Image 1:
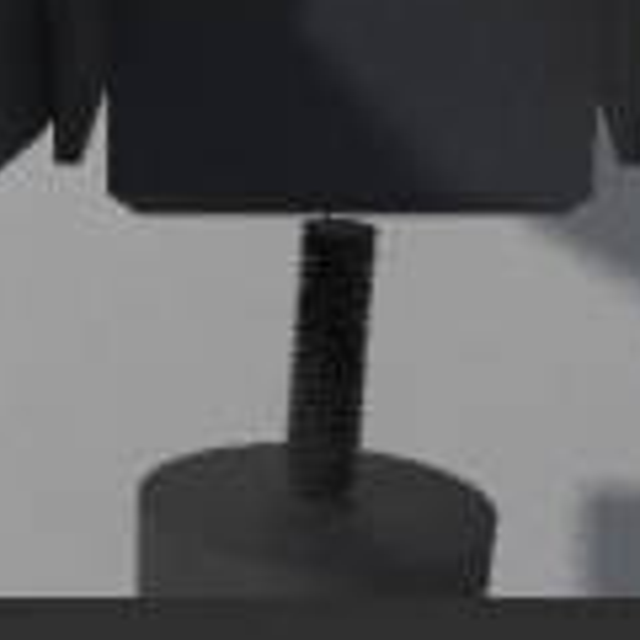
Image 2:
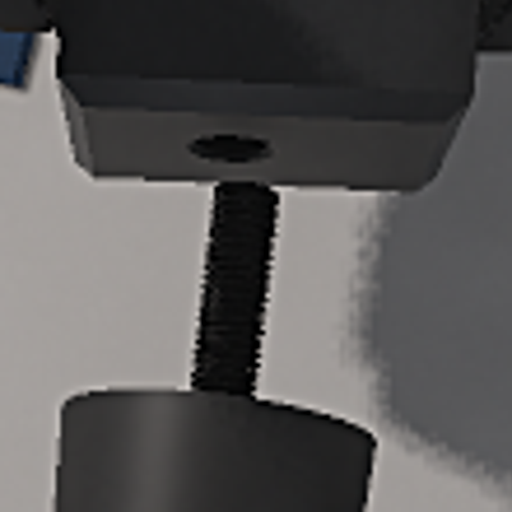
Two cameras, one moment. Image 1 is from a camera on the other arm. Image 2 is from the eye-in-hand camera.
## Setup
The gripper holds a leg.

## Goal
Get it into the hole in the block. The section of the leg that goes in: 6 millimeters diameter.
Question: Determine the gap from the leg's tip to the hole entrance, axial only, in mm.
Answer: 3 mm
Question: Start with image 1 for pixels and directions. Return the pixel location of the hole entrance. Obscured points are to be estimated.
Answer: [319, 182]
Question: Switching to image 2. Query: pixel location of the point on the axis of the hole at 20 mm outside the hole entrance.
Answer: [221, 379]
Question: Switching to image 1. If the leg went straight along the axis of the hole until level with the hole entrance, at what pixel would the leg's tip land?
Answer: [339, 180]
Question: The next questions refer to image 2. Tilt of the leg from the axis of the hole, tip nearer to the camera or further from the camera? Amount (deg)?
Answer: further, 3°
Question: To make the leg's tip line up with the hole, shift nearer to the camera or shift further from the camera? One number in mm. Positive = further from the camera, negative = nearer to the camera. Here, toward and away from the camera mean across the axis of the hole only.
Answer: -1
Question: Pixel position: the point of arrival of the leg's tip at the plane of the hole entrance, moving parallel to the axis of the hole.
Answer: [249, 152]
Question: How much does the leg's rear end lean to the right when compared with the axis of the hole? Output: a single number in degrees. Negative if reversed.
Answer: -4
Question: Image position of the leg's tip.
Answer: [247, 191]
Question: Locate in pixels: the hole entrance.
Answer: [231, 149]
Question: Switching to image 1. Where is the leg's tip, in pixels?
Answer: [339, 225]
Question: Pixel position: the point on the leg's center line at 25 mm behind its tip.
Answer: [313, 555]
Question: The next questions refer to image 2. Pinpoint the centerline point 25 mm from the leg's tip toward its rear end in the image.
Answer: [213, 475]
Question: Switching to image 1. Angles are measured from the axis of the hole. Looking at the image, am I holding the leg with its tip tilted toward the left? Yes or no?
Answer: No
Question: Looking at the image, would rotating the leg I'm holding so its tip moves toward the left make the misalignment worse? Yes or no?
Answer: No
